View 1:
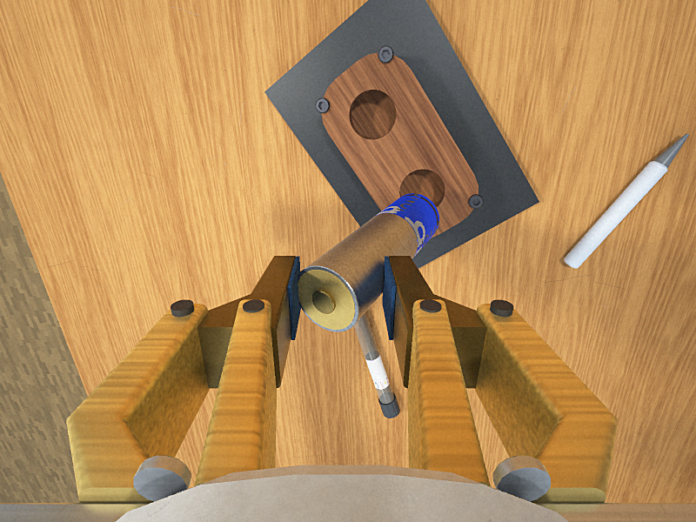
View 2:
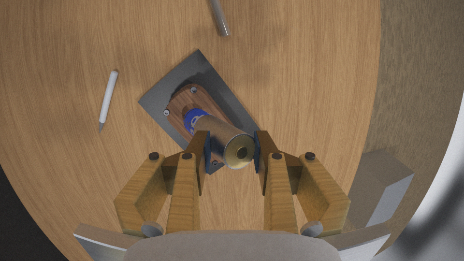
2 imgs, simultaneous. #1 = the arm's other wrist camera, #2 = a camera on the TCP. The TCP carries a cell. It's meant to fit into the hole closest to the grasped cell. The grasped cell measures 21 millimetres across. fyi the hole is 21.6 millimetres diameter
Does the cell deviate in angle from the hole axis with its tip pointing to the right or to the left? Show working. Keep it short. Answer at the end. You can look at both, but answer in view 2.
Tip at [195, 120]
50 mm back along its center line: [223, 140]
If it were straight, that would be at [194, 150]
The difference has a component of 28.4 px to the right
At about 1.64 px/mm, that's 28.4 / 1.64 = 17.3 mm
Its tail end leans asin(17.3 / 50) = 20° that way, so its tip points to the left
So: Left
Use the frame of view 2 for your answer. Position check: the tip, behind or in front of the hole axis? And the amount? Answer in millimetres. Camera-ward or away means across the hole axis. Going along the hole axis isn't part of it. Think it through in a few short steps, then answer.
View 2: tip at [195, 120], hole at [192, 113]
View 1: tip at [415, 217], hole at [422, 191]
Let g be the gap along the axis, d the offset away from view 2's camera, and s the offset to the right in view 2
s ≈ 2.8 mm
In view 2 it looks 5.3 mm out along the axis: 0.33 g + 0.94 d - 0.02 s = 5.3
In view 1 it looks 10.1 mm out along the axis: 0.23 g - 0.92 d - 0.31 s = 10.1
Solving: g = 29.3 mm, d = -4.6 mm
So: 4.6 mm in front
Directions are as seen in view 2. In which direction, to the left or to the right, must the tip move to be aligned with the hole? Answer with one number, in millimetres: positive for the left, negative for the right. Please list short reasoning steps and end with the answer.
Tip at [195, 120], hole at [192, 113]
Gap along the axis ≈ 29.3 mm
Pushed straight in, it lands at [195, 109]
Its miss has a component of 2.9 px to the right
Scale that way ≈ 1.02 px/mm
Offset = 2.9 / 1.02 = 2.8 mm
So: 2.8
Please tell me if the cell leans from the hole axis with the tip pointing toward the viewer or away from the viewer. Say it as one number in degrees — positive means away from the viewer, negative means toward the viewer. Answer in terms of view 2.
7
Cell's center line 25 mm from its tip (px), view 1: [390, 239]
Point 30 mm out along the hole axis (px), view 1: [424, 208]
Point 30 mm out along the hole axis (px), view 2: [191, 125]
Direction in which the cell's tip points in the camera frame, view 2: [-0.50, -0.29, 0.81]
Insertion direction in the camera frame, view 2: [-0.16, -0.41, 0.90]
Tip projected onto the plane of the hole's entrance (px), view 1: [414, 199]
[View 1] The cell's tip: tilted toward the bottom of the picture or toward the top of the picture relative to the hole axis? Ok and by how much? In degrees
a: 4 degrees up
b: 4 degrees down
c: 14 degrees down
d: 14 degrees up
a
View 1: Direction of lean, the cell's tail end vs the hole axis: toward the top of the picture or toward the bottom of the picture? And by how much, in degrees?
4 degrees down
